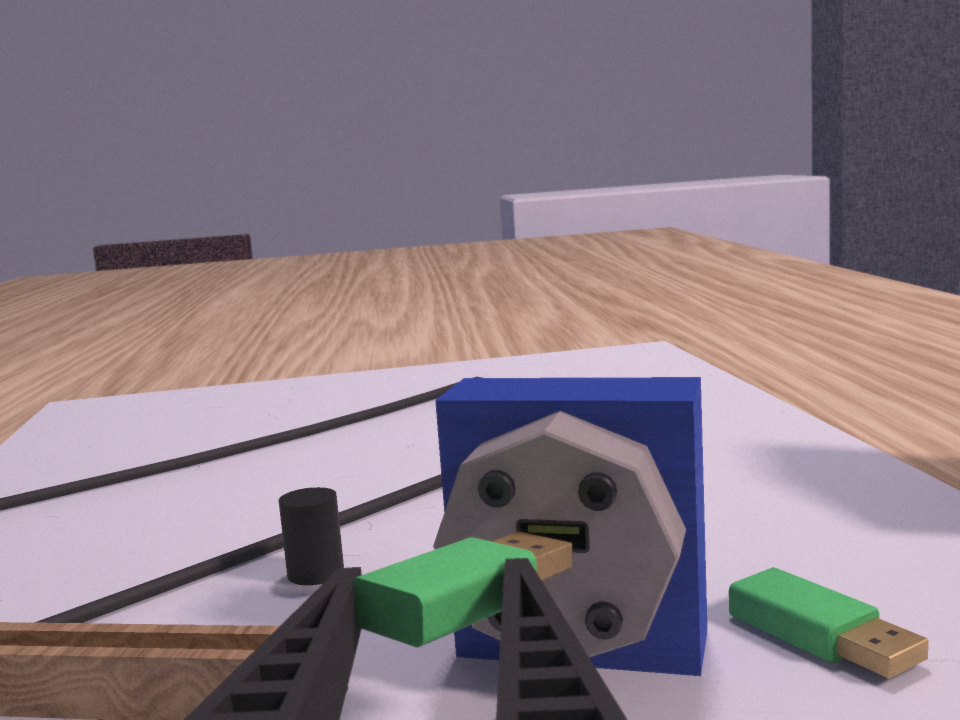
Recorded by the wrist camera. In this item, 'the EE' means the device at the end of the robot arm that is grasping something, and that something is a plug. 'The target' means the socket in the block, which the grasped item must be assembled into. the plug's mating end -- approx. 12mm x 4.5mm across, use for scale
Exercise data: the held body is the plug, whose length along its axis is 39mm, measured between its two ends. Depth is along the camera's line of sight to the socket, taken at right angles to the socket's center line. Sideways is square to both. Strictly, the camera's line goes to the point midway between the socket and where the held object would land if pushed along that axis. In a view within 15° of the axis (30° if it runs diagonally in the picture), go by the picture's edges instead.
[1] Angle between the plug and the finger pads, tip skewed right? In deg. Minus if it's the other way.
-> 38
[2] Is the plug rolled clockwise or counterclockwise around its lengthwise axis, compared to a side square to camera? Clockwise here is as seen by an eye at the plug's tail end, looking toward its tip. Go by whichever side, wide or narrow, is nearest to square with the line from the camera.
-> Clockwise
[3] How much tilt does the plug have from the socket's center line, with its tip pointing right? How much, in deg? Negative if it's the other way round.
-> 24
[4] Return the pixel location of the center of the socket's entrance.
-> (552, 535)
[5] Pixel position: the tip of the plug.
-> (545, 549)
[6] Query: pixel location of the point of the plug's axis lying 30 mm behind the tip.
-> (428, 594)
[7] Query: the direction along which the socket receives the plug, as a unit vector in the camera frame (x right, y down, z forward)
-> [0.28, -0.21, 0.94]
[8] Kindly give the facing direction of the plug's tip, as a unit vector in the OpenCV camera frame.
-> [0.65, -0.09, 0.75]
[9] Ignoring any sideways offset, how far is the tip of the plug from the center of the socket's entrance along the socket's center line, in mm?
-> 6.3 mm
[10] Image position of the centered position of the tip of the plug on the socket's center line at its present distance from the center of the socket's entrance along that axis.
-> (545, 549)
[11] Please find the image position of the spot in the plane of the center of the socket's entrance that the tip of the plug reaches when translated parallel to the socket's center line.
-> (552, 535)
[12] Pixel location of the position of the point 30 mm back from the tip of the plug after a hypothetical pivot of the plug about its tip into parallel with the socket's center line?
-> (501, 626)
